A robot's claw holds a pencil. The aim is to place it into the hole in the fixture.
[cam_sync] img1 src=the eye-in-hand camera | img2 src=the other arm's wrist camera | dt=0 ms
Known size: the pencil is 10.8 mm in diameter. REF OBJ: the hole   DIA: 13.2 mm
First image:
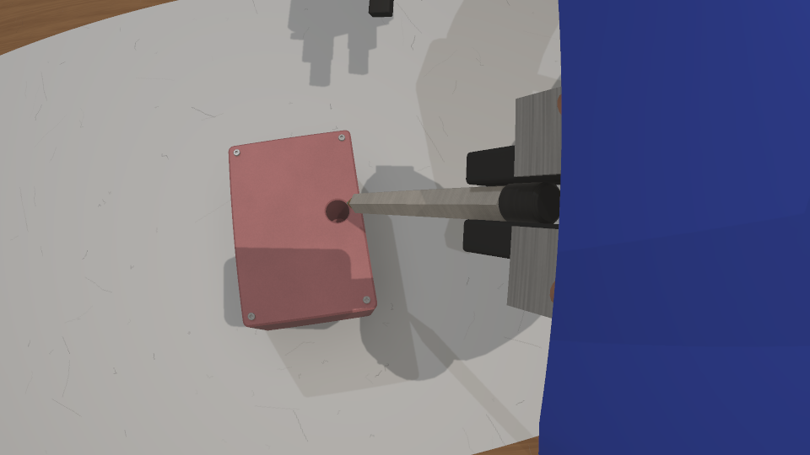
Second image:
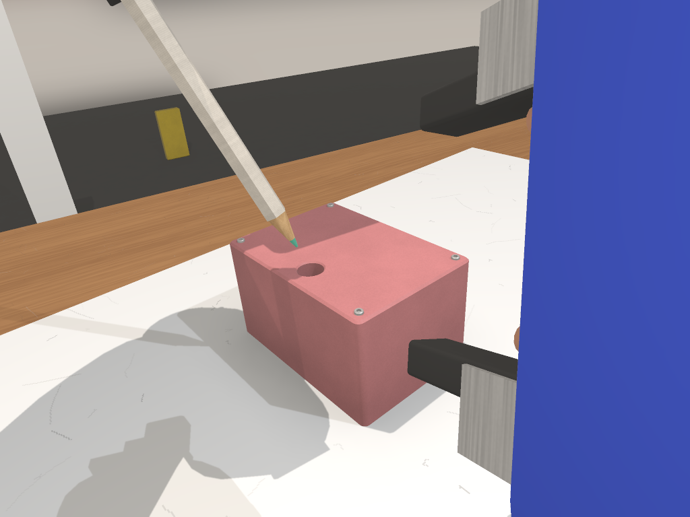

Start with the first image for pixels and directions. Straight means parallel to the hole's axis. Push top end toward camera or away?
away

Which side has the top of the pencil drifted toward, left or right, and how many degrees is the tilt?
Right, 18°

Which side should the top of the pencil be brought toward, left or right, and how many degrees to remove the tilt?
Left, 18°

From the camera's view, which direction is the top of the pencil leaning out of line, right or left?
Right

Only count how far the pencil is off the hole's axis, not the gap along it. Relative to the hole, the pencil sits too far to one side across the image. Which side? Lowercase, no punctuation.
right
